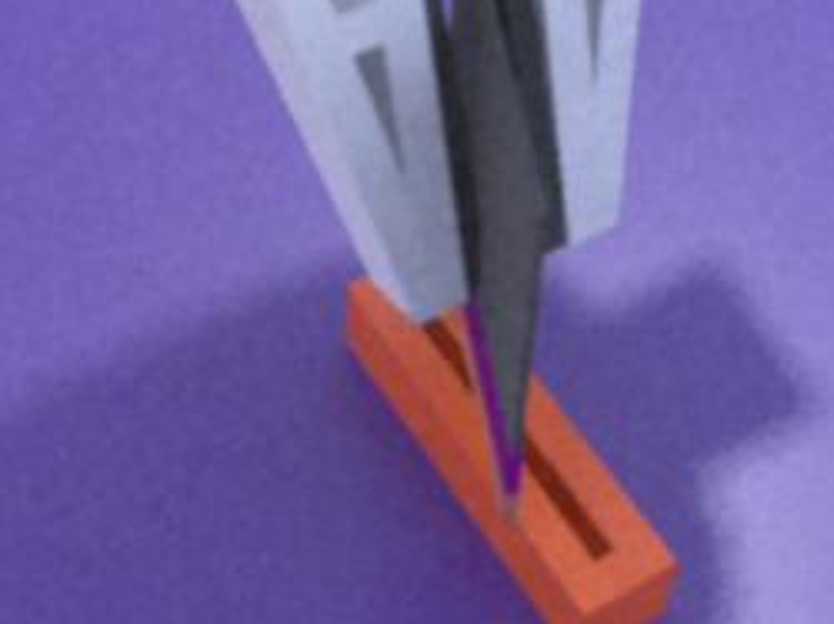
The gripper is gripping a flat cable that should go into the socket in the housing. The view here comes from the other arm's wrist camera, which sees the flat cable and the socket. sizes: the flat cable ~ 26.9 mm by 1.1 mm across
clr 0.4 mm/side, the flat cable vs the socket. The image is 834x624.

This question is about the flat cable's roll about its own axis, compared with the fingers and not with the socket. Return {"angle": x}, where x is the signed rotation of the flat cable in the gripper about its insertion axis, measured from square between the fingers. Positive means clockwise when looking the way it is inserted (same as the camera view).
{"angle": 21.8}
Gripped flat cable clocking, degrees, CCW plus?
-21.8°
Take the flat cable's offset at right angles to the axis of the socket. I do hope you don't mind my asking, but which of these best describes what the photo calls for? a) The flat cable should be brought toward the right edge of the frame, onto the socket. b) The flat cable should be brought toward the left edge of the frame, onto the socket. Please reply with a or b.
a
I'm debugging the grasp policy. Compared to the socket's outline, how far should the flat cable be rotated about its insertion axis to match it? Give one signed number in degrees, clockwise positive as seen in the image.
-21.8°
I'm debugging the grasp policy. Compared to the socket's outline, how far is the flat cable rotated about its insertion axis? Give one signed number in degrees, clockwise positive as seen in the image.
21.8°
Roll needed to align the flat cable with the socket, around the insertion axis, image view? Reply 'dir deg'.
ccw 21.8
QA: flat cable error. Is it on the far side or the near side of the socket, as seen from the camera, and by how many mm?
Far side, 3 mm
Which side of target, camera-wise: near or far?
Far.
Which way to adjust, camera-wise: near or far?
Near.
